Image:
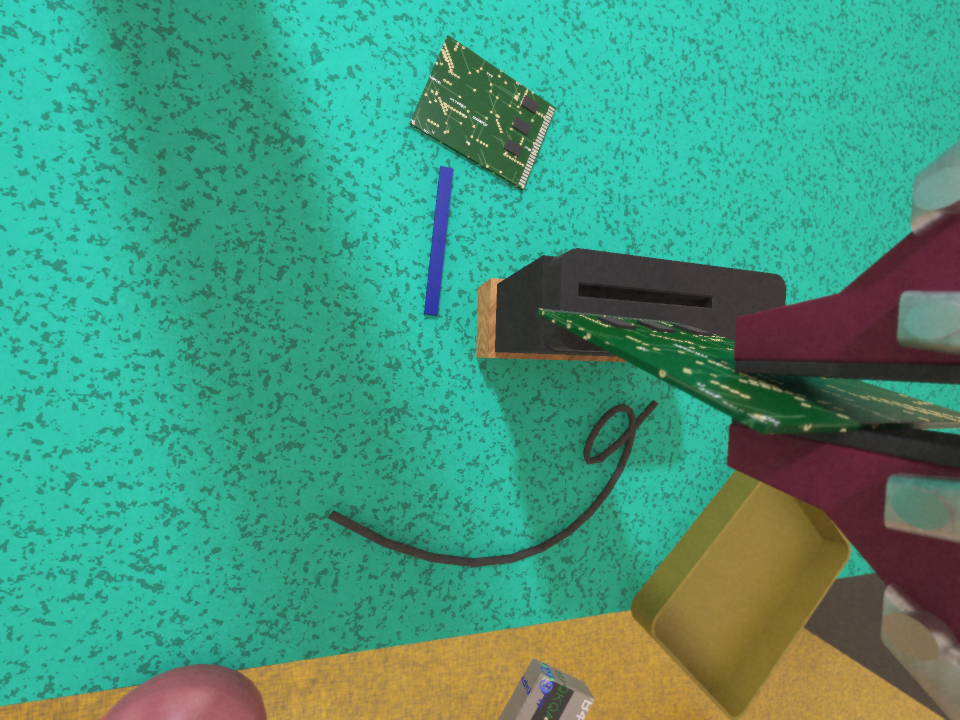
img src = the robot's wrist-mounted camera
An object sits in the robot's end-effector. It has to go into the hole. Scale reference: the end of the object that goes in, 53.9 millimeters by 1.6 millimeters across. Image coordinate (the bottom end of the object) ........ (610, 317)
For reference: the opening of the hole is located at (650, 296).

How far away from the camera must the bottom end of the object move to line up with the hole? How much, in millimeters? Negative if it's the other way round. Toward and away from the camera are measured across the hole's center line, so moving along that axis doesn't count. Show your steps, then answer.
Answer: Leading end at (610, 317), hole at (650, 296)
Gap along the axis ≈ 2.3 mm
Pushed straight in, it lands at (605, 318)
Its miss has a component of 47.7 px toward the camera
Scale that way ≈ 2.48 px/mm
Offset = 47.7 / 2.48 = 19.2 mm
Answer: 19.2
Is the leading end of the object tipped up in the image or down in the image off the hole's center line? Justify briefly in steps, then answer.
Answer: Leading end at (610, 317)
50 mm back along its center line: (761, 376)
If it were straight, that would be at (774, 291)
The difference has a component of 82.7 px down in the image
At about 5.06 px/mm, that's 82.7 / 5.06 = 16.3 mm
Its rear end leans asin(16.3 / 50) = 19° that way, so its leading end points up in the image
Answer: up
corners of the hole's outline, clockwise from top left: (579, 284), (713, 297), (713, 307), (579, 295)
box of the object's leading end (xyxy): [538, 308, 673, 326]
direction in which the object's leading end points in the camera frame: [-0.28, -0.36, 0.89]
